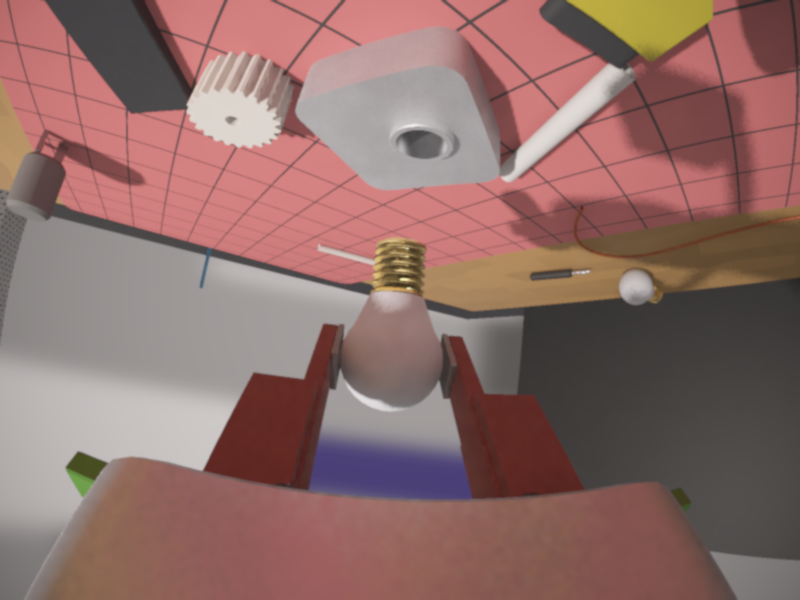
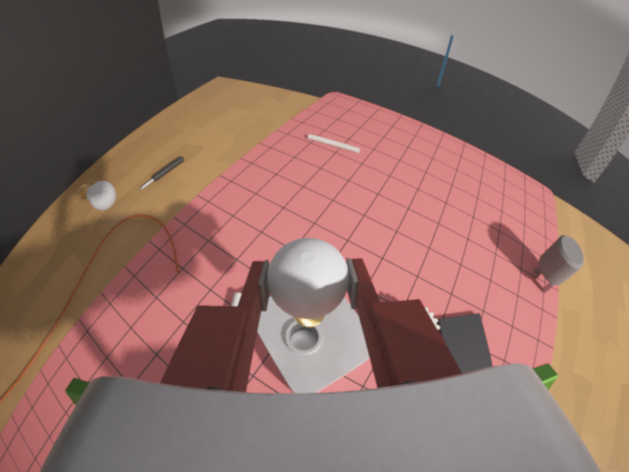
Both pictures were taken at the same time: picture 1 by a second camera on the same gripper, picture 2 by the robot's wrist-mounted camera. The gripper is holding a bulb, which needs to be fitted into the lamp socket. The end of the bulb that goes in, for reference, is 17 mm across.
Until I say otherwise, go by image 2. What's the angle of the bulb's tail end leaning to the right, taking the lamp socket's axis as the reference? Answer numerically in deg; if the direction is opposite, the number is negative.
-2.0

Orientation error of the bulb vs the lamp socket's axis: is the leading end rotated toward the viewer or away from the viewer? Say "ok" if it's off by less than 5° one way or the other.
ok

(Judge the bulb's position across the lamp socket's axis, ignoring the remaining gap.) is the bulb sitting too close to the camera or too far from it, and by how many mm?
too far from the camera, 2 mm
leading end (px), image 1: [401, 245]
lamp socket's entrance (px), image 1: [421, 145]
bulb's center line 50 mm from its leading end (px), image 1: [387, 403]
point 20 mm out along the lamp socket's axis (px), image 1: [415, 193]
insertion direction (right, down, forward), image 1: [0.12, -0.97, 0.19]
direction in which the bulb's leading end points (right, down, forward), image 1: [0.09, -0.98, 0.19]
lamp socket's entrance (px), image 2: [303, 336]
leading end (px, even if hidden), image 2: [309, 311]
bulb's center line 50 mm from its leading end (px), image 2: [307, 260]
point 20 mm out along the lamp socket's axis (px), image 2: [304, 326]
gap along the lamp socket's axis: 39 mm
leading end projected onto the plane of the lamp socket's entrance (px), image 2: [307, 333]
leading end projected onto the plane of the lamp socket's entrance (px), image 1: [414, 147]

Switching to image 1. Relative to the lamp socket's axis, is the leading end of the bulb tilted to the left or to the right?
left
